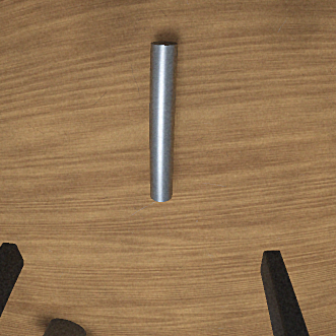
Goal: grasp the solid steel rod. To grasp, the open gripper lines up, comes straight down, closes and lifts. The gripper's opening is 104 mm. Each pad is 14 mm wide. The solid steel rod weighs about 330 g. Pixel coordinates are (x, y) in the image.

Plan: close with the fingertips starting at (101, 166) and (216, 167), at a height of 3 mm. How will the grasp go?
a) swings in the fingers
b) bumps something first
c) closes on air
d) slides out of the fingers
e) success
e
